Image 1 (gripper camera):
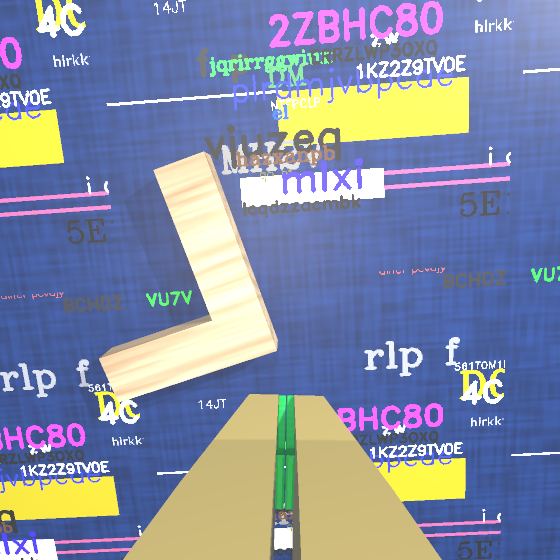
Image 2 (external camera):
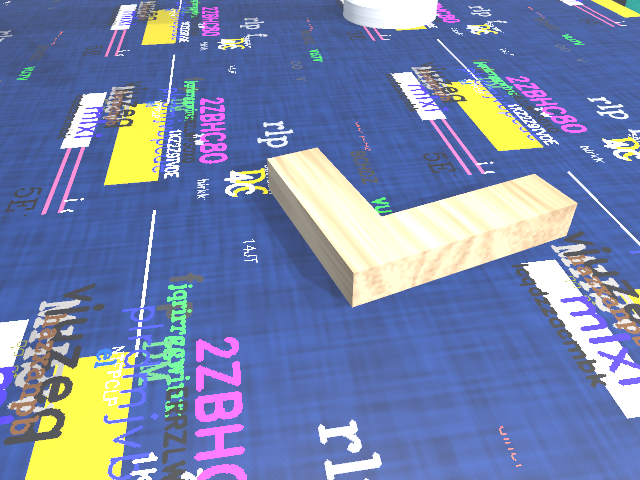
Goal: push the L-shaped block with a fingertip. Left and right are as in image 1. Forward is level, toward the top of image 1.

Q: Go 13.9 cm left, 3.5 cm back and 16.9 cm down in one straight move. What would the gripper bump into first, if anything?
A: The table
